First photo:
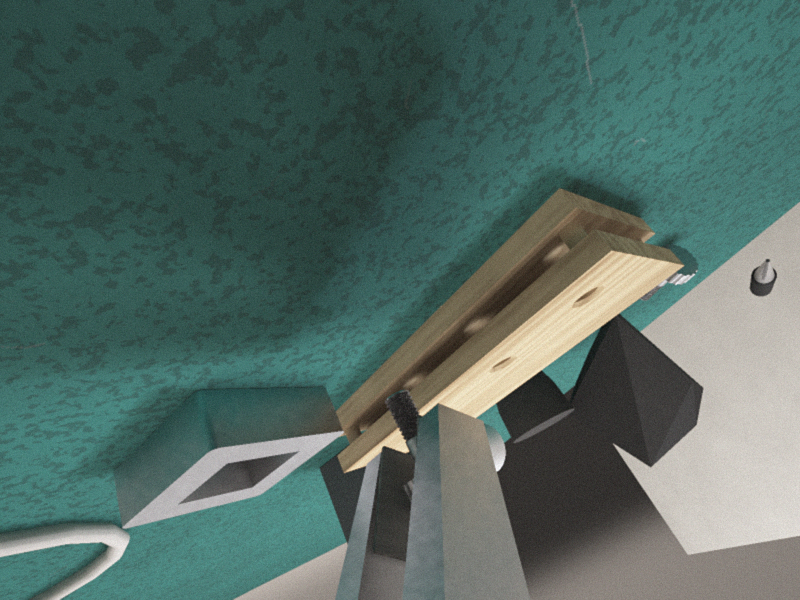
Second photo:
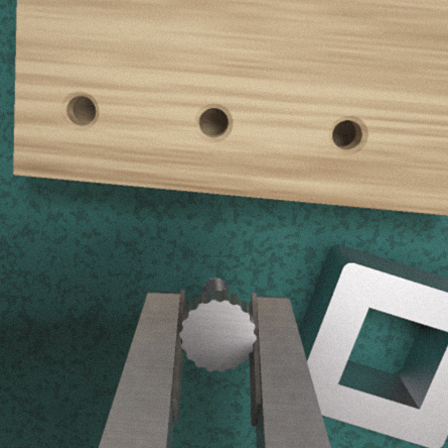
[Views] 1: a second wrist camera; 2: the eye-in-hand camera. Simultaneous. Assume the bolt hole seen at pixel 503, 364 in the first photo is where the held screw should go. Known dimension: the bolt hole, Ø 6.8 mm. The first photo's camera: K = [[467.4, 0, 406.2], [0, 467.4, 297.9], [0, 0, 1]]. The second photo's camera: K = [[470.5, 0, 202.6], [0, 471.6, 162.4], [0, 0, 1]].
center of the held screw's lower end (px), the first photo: x=396, y=395
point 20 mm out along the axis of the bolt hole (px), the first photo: x=543, y=430
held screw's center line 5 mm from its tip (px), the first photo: x=406, y=415
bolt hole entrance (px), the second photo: x=213, y=123
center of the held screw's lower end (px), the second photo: x=215, y=289
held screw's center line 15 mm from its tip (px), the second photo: x=217, y=317
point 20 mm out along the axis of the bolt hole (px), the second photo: x=212, y=132
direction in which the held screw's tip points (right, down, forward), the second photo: [0.01, -0.12, 0.99]
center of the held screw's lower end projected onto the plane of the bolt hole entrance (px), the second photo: x=215, y=286
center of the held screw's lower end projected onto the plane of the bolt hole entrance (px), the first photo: x=393, y=390
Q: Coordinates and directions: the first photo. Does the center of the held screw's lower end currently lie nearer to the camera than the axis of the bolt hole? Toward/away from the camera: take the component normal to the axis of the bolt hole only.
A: yes
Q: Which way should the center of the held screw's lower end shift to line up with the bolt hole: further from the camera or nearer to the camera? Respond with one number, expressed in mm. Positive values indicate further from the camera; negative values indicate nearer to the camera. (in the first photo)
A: 28
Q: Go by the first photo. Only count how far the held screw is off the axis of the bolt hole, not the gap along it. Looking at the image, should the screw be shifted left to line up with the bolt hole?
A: No
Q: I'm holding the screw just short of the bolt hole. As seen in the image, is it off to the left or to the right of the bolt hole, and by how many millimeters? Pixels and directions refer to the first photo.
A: To the left, 27 mm
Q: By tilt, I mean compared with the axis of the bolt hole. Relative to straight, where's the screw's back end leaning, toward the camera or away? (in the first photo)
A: It's leaning away from the camera.
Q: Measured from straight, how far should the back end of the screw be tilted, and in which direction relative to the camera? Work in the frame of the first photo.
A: 2.8°, toward the camera
